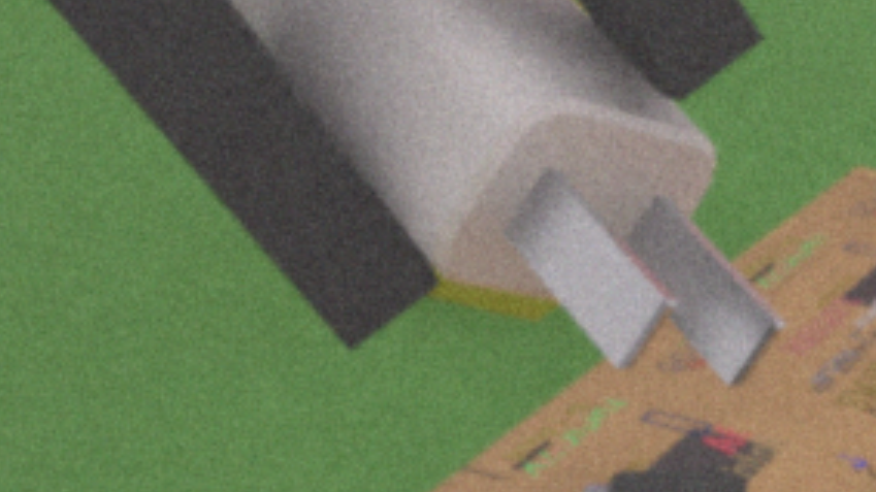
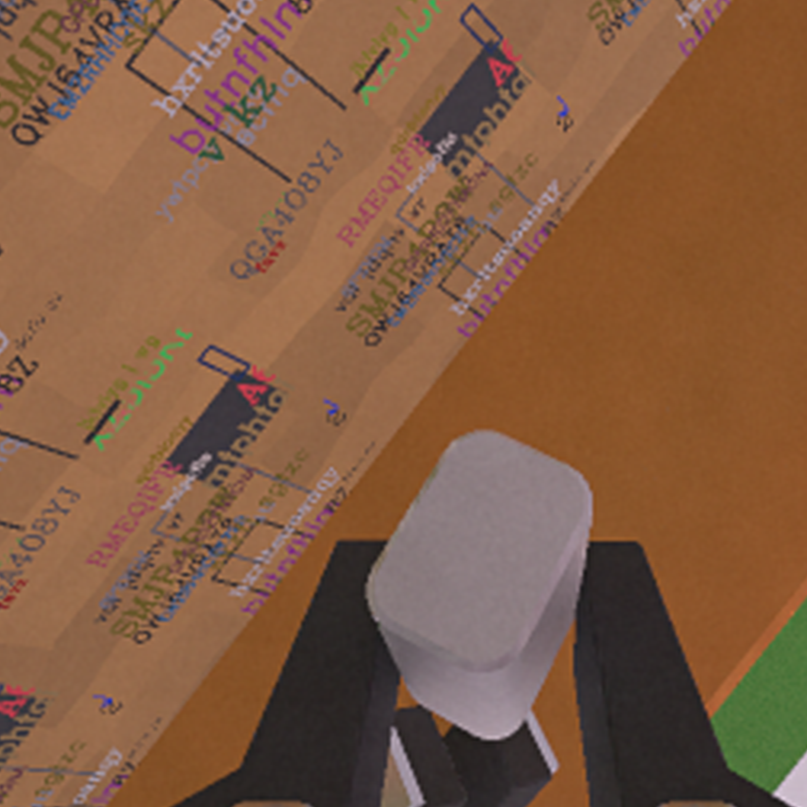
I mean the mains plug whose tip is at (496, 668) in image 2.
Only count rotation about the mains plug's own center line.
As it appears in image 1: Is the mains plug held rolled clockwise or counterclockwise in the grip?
counterclockwise
